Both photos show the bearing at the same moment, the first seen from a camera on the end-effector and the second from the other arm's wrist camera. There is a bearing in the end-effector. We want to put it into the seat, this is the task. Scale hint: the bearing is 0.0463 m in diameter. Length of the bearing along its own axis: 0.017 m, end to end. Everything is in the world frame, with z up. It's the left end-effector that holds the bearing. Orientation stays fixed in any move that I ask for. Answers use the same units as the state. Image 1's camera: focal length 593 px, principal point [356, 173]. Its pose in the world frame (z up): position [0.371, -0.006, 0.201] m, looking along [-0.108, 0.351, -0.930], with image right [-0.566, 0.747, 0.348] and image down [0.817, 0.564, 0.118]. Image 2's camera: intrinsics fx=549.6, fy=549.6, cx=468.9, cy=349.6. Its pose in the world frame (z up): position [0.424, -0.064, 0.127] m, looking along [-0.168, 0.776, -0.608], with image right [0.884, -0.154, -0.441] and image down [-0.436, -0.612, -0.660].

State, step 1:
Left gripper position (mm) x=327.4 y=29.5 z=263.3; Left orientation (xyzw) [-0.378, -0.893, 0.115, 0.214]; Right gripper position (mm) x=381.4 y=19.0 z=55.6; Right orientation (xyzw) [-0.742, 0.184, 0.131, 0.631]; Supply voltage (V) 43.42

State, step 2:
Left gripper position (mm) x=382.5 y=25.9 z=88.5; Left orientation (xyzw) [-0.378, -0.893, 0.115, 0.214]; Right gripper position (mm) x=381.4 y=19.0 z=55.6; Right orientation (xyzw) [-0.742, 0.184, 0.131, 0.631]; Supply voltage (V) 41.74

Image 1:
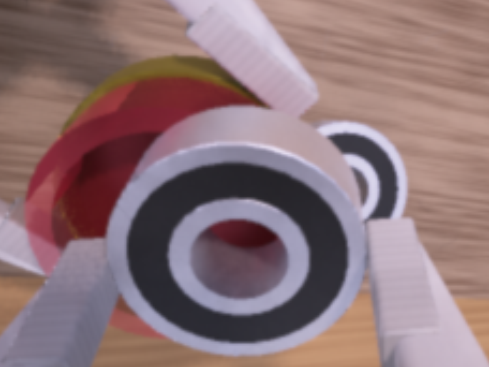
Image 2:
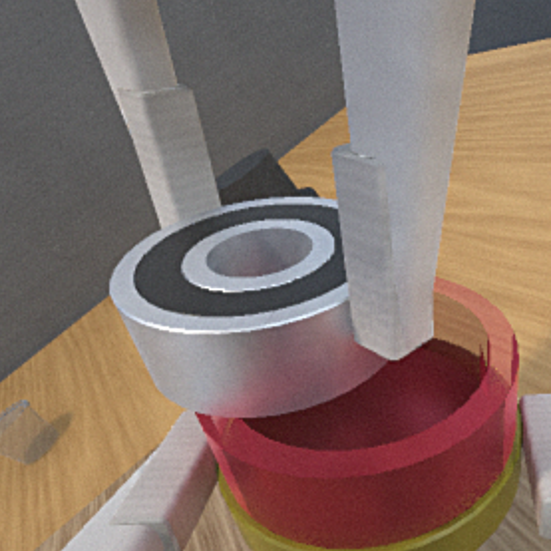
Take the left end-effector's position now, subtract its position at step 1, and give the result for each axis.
x=55.1 y=-3.6 z=-174.8
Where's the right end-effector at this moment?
x=381.4 y=19.0 z=55.6
